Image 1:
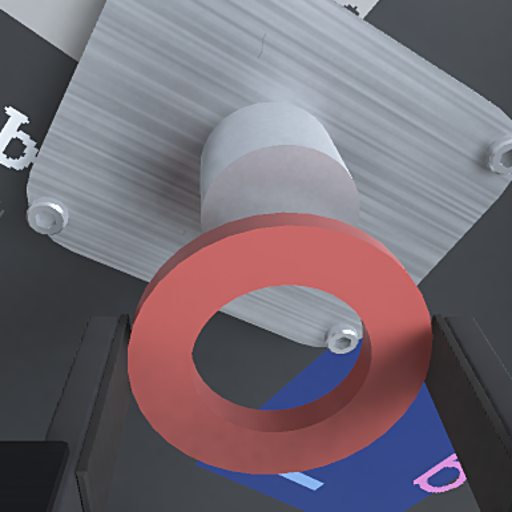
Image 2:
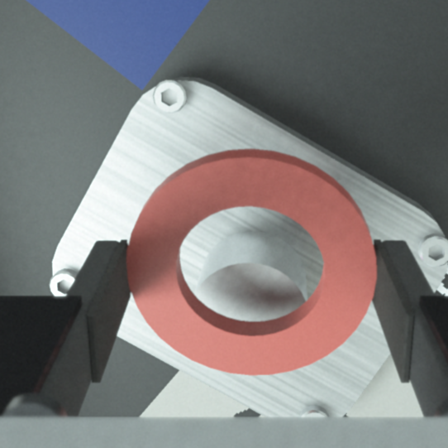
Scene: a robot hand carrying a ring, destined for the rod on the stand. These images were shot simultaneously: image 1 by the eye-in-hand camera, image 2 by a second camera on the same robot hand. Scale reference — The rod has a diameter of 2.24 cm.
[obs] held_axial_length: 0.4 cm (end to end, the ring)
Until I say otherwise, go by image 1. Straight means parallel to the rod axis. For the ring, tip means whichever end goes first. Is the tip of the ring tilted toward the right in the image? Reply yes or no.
no
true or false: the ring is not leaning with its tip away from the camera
false
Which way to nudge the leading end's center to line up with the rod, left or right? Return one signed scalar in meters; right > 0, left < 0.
0.004
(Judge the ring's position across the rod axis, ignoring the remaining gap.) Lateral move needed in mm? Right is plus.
4 mm
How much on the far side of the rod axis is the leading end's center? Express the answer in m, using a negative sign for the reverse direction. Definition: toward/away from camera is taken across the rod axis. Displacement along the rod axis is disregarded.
0.015
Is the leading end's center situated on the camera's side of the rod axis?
no
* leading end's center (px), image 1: x=277, y=343
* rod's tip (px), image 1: x=280, y=217
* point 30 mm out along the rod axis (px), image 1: x=325, y=395
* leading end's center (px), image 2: x=251, y=260
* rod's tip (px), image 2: x=249, y=318
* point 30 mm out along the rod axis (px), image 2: x=237, y=423
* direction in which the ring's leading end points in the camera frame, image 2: [0.06, -0.35, 0.93]
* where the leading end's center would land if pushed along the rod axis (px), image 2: x=254, y=241
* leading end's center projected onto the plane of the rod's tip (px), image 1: x=270, y=301
